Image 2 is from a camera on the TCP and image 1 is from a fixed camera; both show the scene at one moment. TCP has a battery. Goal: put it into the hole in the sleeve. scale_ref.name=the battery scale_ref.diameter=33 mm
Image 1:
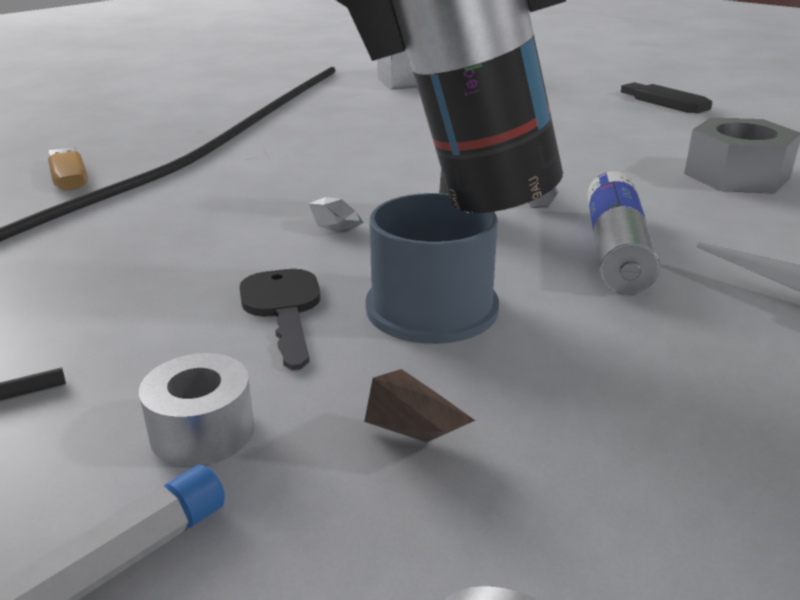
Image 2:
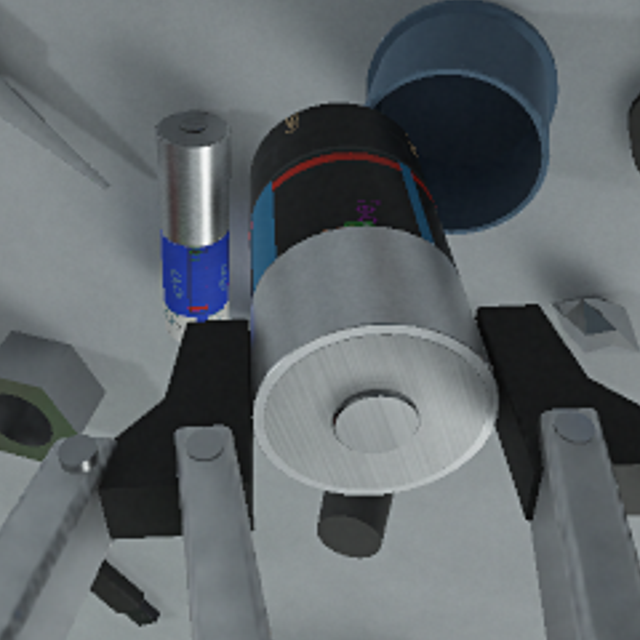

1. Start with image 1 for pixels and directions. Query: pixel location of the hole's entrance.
(433, 216)
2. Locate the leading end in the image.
(506, 187)
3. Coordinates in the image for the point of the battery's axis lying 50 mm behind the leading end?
(462, 12)
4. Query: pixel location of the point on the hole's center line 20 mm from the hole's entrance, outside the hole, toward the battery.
(434, 150)
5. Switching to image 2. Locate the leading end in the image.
(333, 177)
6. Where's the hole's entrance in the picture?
(447, 156)
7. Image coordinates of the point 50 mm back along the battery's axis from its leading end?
(365, 359)
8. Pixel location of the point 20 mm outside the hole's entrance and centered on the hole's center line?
(437, 212)
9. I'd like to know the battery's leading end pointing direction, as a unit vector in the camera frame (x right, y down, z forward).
[-0.01, -0.55, 0.83]
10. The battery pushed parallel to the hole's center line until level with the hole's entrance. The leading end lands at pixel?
(342, 156)
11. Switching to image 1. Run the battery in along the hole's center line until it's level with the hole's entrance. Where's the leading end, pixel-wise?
(504, 214)
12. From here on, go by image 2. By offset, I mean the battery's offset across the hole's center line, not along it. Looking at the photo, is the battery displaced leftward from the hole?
Yes
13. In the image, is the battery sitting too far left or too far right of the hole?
Left
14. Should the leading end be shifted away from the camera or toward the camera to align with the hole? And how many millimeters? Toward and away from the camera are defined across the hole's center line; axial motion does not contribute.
Toward, 6 mm
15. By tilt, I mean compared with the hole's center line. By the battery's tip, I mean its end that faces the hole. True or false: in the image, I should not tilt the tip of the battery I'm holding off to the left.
True
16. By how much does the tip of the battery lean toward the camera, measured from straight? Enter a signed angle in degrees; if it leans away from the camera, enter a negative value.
-3°
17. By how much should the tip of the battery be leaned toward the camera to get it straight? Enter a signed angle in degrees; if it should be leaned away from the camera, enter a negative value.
3°
